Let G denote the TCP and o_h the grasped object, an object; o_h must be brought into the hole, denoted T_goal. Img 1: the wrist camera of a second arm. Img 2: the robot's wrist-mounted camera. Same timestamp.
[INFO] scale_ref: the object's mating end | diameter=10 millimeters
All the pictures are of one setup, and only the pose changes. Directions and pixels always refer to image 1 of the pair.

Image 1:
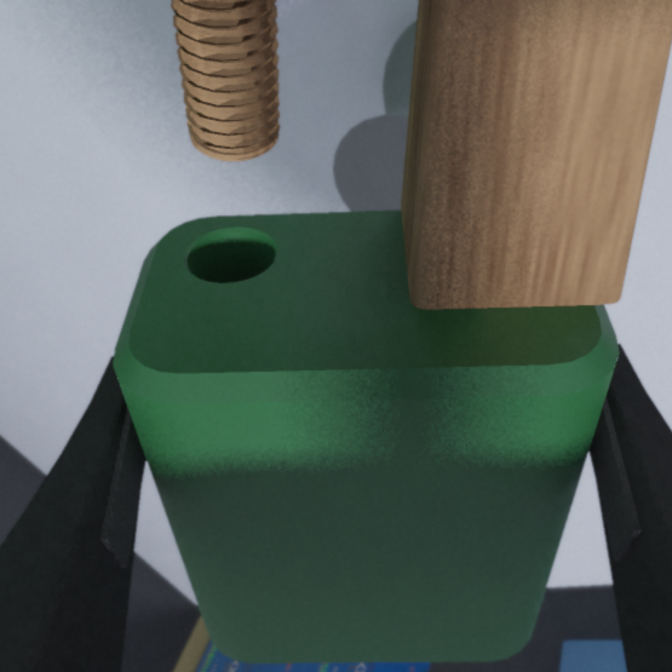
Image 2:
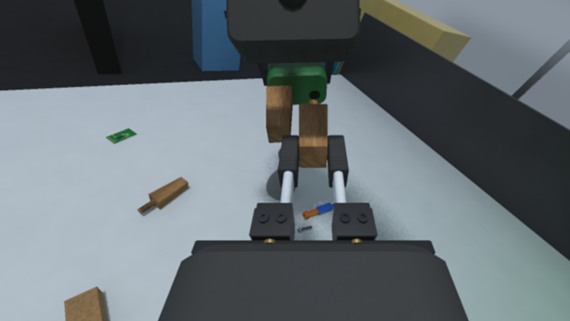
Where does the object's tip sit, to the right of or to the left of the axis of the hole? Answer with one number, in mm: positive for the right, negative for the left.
2.6
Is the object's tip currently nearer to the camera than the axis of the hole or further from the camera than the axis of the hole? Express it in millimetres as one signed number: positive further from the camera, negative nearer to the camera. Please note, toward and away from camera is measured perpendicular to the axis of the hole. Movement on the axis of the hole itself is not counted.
-0.7
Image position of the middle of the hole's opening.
[230, 253]
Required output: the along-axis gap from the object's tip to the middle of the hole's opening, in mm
15.7

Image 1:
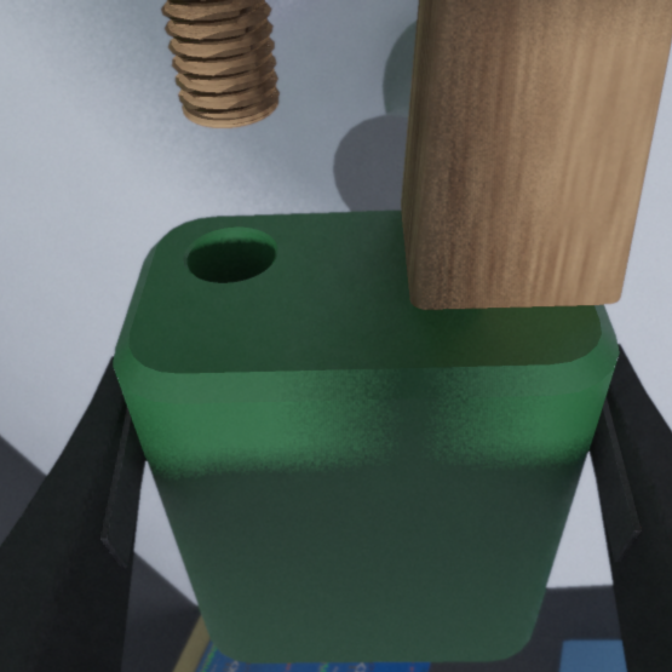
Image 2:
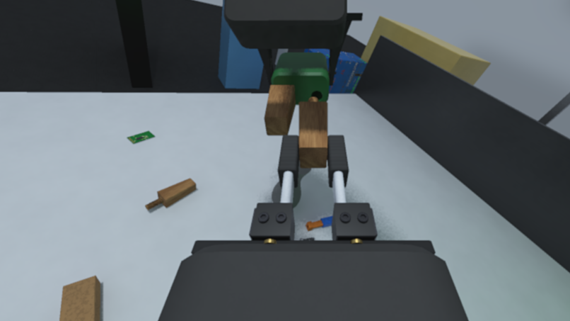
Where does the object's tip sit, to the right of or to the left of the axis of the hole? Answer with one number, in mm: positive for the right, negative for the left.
2.6
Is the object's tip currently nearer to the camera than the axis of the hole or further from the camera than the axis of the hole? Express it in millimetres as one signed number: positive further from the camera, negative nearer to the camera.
-5.2
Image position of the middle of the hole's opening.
[230, 253]
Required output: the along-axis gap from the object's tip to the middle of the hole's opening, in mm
20.9

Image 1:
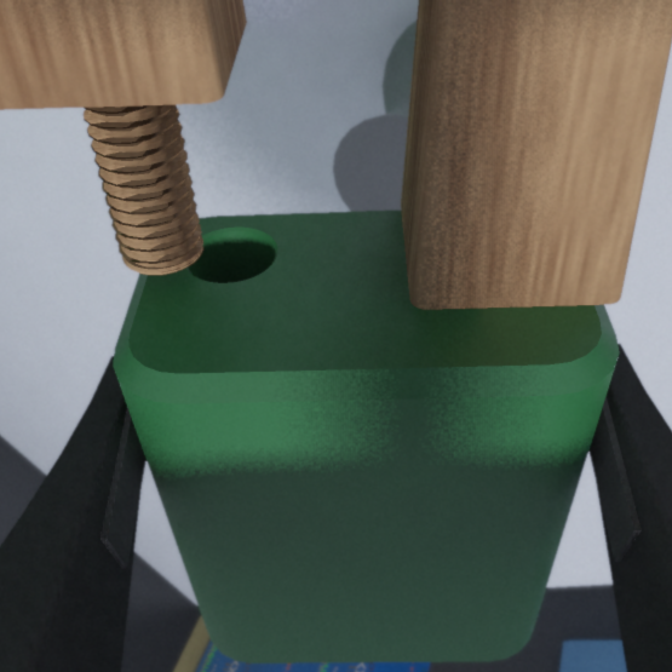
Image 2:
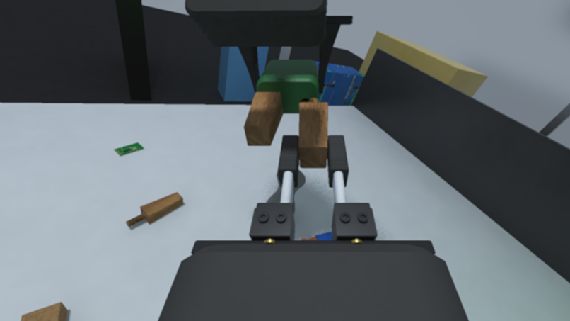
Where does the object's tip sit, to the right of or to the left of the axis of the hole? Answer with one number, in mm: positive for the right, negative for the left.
-8.0
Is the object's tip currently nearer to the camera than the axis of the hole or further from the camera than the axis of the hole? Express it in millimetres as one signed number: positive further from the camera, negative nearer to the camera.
-0.3
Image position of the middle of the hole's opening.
[230, 253]
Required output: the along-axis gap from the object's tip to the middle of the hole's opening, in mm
2.1

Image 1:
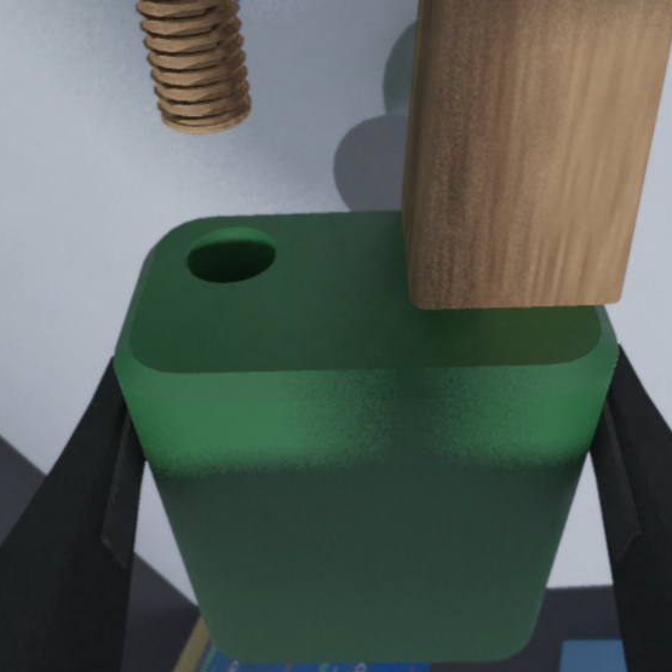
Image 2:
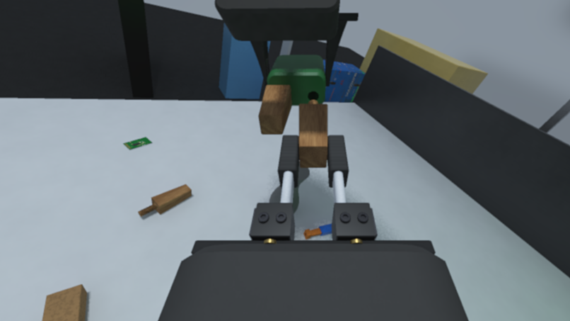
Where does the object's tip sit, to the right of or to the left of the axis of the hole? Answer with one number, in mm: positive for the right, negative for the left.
0.0
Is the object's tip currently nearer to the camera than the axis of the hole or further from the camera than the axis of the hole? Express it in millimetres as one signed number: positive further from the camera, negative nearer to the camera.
0.0
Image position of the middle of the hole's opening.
[230, 253]
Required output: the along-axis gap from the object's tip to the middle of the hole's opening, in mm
18.1
